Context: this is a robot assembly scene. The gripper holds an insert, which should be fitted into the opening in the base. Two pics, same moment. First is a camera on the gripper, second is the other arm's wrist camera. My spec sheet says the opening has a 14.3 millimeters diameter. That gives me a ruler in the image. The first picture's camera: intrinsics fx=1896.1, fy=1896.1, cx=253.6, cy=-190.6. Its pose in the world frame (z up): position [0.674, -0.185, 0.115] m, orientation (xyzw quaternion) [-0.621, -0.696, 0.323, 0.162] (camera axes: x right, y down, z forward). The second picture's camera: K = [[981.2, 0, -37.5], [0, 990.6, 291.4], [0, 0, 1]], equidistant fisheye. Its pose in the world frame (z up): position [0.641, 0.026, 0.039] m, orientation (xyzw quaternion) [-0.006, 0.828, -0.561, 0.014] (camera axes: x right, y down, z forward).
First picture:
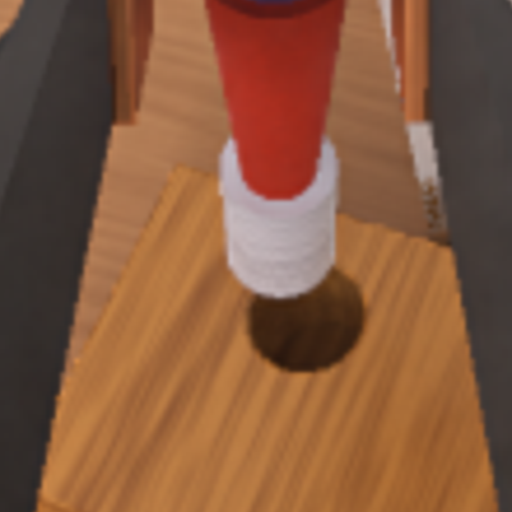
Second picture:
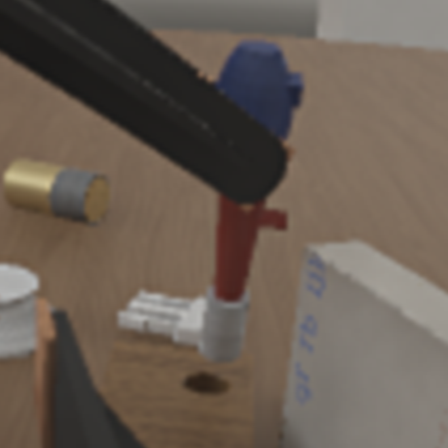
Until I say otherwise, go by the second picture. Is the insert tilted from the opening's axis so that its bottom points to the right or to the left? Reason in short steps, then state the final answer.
Bottom at [219, 351]
50 mm back along its center line: [241, 199]
If it were straight, that would be at [233, 188]
The difference has a component of 8.9 px to the right
At about 3.55 px/mm, that's 8.9 / 3.55 = 2.5 mm
Its upper end leans asin(2.5 / 50) = 3° that way, so its bottom points to the left
Final answer: left
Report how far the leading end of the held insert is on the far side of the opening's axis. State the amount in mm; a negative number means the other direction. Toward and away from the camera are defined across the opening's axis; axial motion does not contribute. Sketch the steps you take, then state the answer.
The second picture: bottom at [219, 351], opening at [206, 383]
The first picture: bottom at [280, 248], opening at [305, 314]
Let g be the gap along the axis, d the offset away from the second picture's camera, and s the offset to the right in the second picture
s ≈ 3.0 mm
In the second picture it looks 9.8 mm out along the axis: 0.9 g + 0.45 d = 9.8
In the first picture it looks -0.3 mm across the axis (right is positive): -0.76 d + 0.66 s = -0.3
Solving: g = 9.4 mm, d = 3.0 mm
Final answer: +3.0
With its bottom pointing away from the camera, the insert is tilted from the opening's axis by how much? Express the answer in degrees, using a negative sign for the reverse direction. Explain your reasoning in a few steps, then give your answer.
If it were straight, the insert would be seen about 65° from end-on
It's seen about 57° from end-on
Its upper end leans 65 - 57 = 8° nearer to the camera, so its bottom points further from the camera
Final answer: +8
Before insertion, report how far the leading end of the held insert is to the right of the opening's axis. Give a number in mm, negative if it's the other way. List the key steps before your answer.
Bottom at [219, 351], opening at [206, 383]
Gap along the axis ≈ 9.4 mm
Pushed straight in, it lands at [216, 379]
Its miss has a component of 9.7 px to the right
Scale that way ≈ 3.27 px/mm
Offset = 9.7 / 3.27 = 3.0 mm
Final answer: +3.0
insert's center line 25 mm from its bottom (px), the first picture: [278, 140]
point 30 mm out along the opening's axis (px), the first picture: [263, 189]
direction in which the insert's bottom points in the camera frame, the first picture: [0.02, 0.65, 0.76]
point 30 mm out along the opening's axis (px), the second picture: [215, 289]
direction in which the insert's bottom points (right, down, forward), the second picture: [0.01, 0.86, 0.51]
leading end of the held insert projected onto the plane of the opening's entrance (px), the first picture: [293, 285]
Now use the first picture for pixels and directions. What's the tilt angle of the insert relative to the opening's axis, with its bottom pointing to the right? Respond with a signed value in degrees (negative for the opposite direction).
-8
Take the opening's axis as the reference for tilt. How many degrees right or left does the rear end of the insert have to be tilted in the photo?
8° left.
